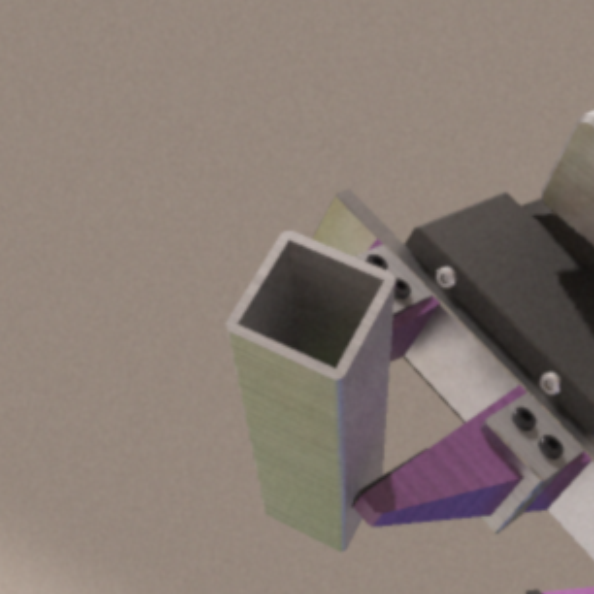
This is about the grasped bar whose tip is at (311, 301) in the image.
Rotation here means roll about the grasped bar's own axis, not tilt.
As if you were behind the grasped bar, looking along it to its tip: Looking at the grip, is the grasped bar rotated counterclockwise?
no
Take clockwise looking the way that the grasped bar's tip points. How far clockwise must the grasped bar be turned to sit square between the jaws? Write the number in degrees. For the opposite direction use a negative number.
-23
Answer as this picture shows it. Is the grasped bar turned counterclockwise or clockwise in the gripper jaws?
counterclockwise
